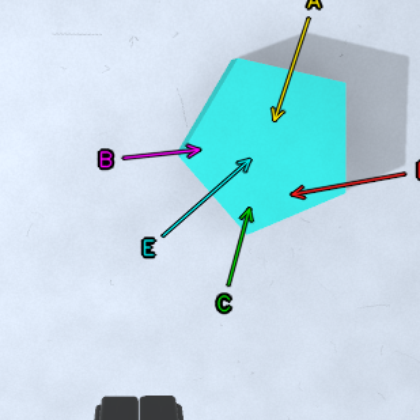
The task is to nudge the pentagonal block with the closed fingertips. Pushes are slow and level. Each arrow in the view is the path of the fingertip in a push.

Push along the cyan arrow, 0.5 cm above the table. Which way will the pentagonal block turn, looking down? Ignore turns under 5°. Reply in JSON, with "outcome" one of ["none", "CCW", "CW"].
{"outcome": "none"}
